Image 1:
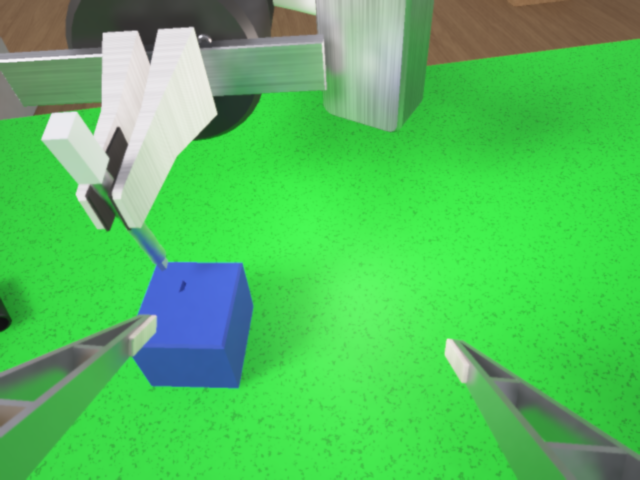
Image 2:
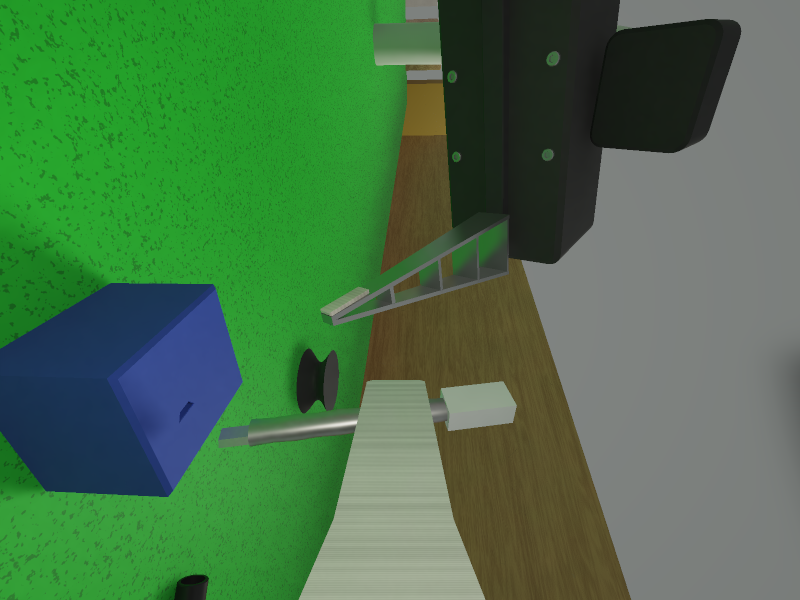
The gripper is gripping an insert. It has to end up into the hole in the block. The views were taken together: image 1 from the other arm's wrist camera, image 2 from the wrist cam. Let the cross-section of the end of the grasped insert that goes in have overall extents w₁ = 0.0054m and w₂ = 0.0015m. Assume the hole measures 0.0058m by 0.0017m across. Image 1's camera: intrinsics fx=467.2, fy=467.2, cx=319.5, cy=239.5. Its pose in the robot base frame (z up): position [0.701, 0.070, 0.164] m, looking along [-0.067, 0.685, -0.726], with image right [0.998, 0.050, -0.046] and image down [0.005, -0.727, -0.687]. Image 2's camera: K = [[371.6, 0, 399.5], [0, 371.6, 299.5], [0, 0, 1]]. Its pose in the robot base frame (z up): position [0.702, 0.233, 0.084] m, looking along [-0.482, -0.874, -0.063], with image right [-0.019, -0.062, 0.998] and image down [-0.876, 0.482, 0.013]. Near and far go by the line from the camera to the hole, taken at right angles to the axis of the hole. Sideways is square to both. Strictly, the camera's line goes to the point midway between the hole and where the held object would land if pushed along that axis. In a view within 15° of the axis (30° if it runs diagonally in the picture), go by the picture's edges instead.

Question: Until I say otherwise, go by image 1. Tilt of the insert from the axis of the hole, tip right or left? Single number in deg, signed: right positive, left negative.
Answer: +7
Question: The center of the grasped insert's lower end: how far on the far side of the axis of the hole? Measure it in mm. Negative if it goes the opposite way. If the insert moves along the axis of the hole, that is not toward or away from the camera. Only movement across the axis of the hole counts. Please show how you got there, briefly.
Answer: Image 1: tip at x=165, y=265, hole at x=183, y=286
Image 2: tip at x=220, y=436, hole at x=185, y=409
Let g be the gap along the axis, d the offset away from image 1's camera, and s the offset to the right in image 1
s ≈ -2.7 mm
In image 1 it looks 9.5 mm out along the axis: 0.67 g + 0.75 d + 0.01 s = 9.5
In image 2 it looks 8.1 mm out along the axis: 0.85 g - 0.11 d - 0.52 s = 8.1
Solving: g = 8.5 mm, d = 5.1 mm
Answer: +5.1
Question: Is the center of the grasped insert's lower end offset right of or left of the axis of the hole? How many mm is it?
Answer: Left, 2.7 mm
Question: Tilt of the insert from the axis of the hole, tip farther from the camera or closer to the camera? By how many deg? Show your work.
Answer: If it were straight, the insert would be seen about 45° from end-on
It's seen about 35° from end-on
Its rear end leans 45 - 35 = 10° closer to the camera, so its tip points farther from the camera
Answer: Farther, 10 degrees
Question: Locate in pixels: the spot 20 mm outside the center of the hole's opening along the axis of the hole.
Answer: x=167, y=249
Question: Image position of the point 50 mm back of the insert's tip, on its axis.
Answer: x=99, y=178
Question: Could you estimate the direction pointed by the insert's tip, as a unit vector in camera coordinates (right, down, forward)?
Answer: [0.07, 0.51, 0.86]
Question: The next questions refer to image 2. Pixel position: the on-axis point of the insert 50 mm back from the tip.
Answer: x=433, y=410
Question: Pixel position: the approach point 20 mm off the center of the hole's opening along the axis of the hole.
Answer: x=270, y=412
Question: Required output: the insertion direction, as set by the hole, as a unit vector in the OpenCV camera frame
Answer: [-1.00, -0.01, 0.06]
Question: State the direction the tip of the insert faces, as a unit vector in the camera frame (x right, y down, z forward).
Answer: [-0.99, 0.08, -0.14]
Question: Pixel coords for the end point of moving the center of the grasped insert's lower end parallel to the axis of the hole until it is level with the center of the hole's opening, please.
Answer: x=185, y=434
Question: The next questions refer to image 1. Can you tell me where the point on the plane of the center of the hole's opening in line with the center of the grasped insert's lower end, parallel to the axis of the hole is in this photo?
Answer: x=171, y=279
